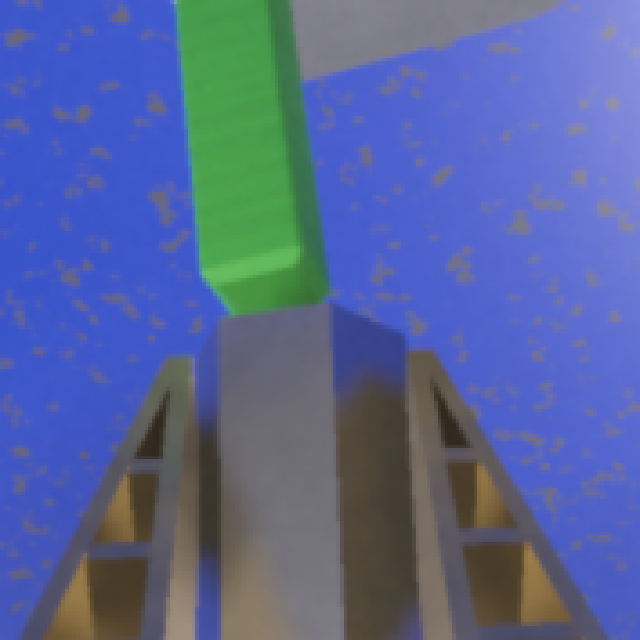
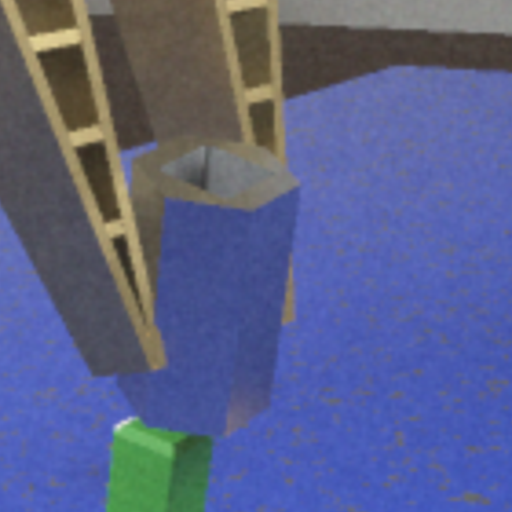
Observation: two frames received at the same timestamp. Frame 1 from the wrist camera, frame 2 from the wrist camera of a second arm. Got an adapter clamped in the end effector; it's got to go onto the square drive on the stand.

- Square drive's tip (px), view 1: (269, 294)
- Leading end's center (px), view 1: (298, 346)
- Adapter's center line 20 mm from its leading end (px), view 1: (303, 509)
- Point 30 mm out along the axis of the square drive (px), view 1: (297, 531)
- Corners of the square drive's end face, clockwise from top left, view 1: (211, 284), (298, 262), (324, 303), (241, 324)
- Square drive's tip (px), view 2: (165, 424)
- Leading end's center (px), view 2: (192, 396)
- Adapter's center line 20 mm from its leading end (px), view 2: (204, 290)
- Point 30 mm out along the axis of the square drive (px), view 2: (184, 257)
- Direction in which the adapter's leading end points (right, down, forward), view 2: [-0.13, 0.79, 0.60]
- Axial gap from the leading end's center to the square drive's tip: 0.0059 m
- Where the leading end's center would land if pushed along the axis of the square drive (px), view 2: (189, 427)
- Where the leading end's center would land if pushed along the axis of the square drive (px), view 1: (293, 303)
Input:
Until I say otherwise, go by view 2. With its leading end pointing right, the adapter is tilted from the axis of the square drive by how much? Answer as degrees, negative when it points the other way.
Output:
1
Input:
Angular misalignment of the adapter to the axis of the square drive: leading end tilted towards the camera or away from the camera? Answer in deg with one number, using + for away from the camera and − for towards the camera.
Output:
6
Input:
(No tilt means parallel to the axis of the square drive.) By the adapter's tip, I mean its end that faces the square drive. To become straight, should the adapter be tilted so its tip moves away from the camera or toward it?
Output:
It should be tilted so its tip moves toward the camera.
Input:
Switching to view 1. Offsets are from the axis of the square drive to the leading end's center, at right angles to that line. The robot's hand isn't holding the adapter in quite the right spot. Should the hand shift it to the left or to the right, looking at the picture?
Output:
It should shift it to the left.
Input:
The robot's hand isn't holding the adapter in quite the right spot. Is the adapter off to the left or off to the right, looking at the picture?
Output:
It's off to the right.
